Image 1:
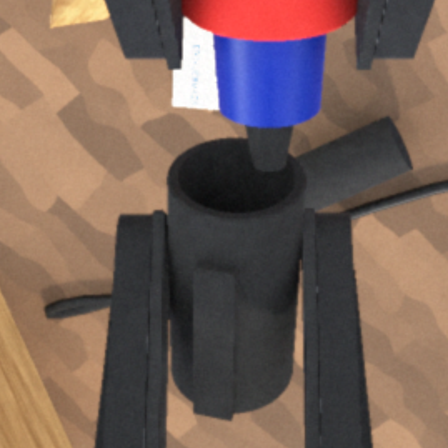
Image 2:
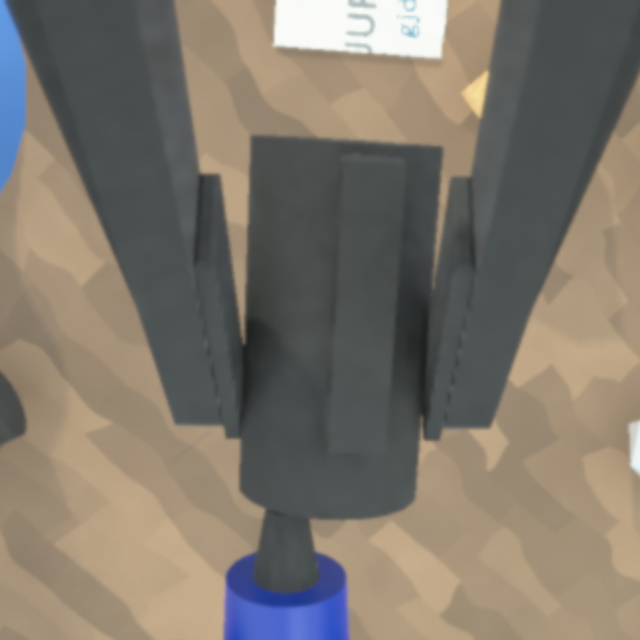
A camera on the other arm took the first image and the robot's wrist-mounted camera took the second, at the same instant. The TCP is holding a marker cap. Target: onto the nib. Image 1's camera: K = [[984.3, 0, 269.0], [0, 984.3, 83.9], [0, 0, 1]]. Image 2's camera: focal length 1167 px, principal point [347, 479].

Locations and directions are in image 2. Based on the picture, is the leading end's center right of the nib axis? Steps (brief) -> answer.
Leading end at [327, 491], nib at [286, 506]
Gap along the axis ≈ 1.8 mm
Pushed straight on, it lands at [327, 507]
Its miss has a component of 40.9 px right
Scale that way ≈ 9.43 px/mm
Offset = 40.9 / 9.43 = 4.3 mm
So: Yes
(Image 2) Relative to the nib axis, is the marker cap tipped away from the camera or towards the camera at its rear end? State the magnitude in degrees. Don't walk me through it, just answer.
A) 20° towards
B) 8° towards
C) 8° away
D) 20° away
C
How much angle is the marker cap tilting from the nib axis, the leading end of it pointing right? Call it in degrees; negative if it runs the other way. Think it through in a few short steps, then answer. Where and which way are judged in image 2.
Leading end at [327, 491]
30 mm back along its center line: [343, 201]
If it were straight, that would be at [332, 206]
The difference has a component of 12.6 px right
At about 10.38 px/mm, that's 12.6 / 10.38 = 1.2 mm
Its rear end leans asin(1.2 / 30) = 2° that way, so its leading end points left
So: -2
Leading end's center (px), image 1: [236, 175]
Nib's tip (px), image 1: [269, 163]
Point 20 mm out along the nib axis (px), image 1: [269, 288]
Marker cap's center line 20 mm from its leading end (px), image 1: [234, 287]
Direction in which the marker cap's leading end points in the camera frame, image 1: [0.04, -0.85, -0.52]
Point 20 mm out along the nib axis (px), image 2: [286, 325]
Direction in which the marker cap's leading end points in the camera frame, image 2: [-0.06, 0.95, 0.29]
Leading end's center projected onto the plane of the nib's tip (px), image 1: [236, 163]
